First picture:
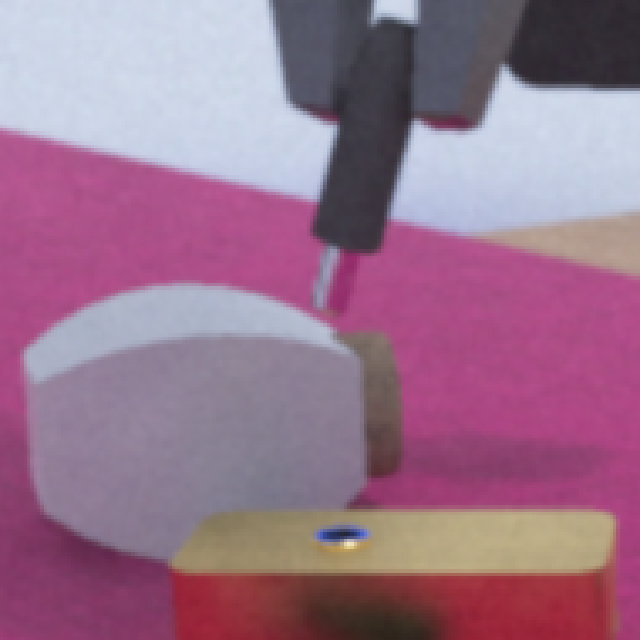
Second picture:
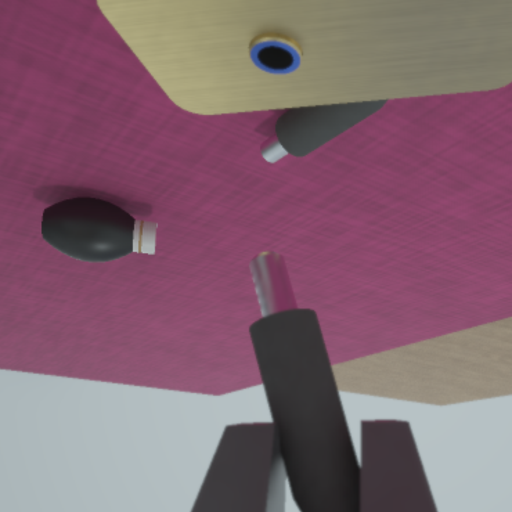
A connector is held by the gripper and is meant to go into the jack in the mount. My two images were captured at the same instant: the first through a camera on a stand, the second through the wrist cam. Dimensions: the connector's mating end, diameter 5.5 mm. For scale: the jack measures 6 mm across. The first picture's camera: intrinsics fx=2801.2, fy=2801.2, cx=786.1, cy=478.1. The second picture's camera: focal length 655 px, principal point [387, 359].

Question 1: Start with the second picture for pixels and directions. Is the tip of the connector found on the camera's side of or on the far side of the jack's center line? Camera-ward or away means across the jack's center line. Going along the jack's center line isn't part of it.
Far side
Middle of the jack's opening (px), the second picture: [275, 58]
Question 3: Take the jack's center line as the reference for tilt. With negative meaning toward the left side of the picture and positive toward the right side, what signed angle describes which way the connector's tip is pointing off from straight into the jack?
-17°
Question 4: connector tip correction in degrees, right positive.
17
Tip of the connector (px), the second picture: [265, 256]
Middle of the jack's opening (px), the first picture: [341, 535]
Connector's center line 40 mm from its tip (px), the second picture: [333, 509]
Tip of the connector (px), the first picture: [327, 310]
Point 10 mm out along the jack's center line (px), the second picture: [272, 111]
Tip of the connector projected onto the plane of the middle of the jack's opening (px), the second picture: [275, 63]
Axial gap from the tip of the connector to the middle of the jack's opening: 34.5 mm
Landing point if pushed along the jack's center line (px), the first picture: [337, 537]
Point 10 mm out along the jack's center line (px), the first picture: [338, 470]
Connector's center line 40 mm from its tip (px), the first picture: [394, 49]
